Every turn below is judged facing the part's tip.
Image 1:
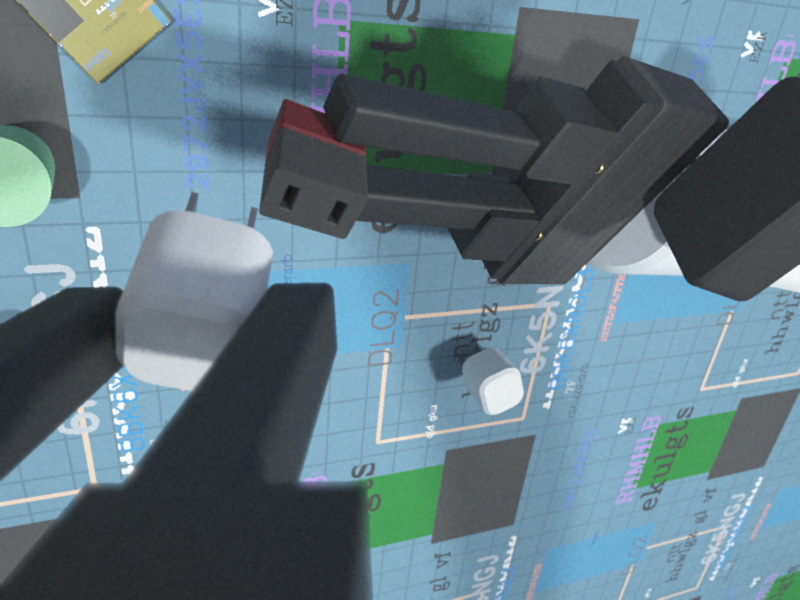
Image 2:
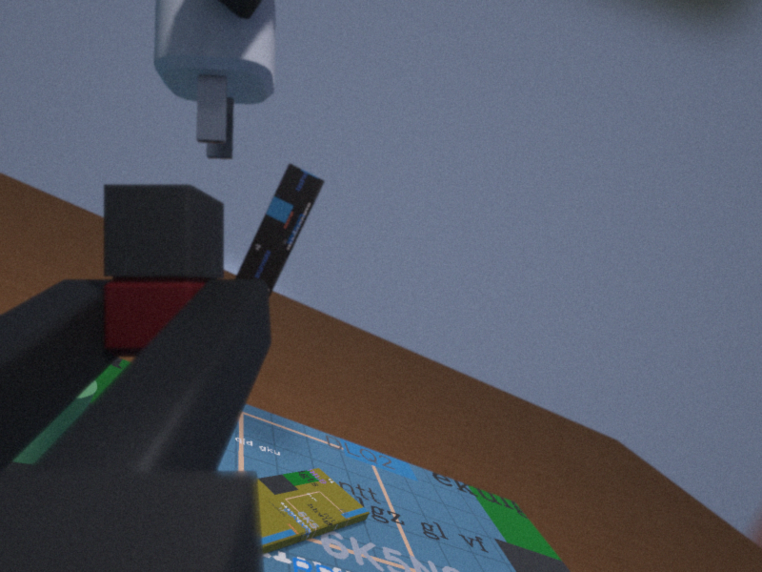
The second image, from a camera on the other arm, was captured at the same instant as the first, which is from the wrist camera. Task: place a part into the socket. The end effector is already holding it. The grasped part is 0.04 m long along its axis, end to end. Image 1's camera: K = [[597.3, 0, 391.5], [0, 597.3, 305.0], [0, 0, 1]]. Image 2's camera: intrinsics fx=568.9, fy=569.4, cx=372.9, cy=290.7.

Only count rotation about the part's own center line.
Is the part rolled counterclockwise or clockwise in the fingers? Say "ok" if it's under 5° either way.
Counterclockwise
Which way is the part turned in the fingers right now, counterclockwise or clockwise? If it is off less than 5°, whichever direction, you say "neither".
Counterclockwise
